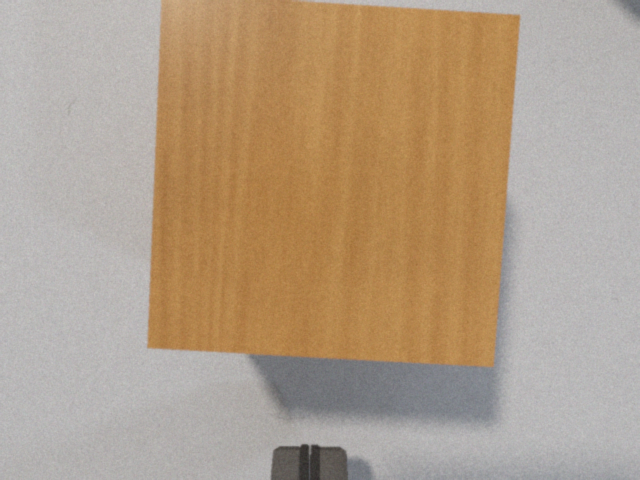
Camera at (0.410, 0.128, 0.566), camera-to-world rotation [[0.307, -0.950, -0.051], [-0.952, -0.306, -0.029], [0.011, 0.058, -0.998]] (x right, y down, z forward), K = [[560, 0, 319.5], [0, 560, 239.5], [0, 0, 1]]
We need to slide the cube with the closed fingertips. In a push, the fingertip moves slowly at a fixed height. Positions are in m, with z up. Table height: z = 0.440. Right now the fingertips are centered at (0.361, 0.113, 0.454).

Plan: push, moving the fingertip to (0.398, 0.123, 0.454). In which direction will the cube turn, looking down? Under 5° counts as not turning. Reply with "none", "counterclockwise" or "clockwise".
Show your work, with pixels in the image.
The push goes from (309, 457) to (318, 275).
In the image, it goes mostly up.
The center of mass is at (327, 189).
The push's line passes through the center of mass.
Pushing up, through the center of mass, slides it with almost no turn.
Answer: none

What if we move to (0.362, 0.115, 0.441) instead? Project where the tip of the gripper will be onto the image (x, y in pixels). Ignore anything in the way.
(304, 425)

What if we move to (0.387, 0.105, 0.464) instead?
(394, 362)

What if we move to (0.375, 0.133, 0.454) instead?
(238, 368)
